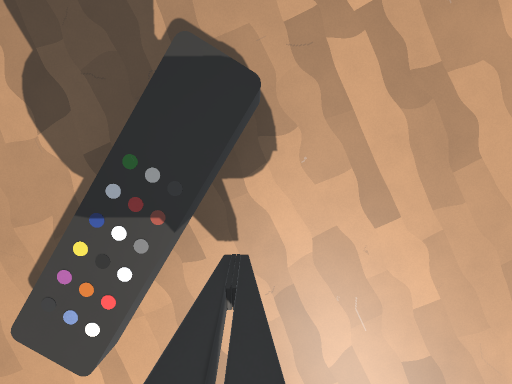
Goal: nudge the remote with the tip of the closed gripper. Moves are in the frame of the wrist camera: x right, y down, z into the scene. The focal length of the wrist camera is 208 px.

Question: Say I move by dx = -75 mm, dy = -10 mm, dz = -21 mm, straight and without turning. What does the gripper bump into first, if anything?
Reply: Nothing

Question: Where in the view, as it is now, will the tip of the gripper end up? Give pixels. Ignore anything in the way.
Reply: [40, 257]

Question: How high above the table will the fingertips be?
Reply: 35 mm

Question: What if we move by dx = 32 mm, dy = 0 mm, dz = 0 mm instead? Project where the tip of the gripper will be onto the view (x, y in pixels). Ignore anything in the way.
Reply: [301, 263]

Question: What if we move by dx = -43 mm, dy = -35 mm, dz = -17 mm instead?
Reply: [130, 193]
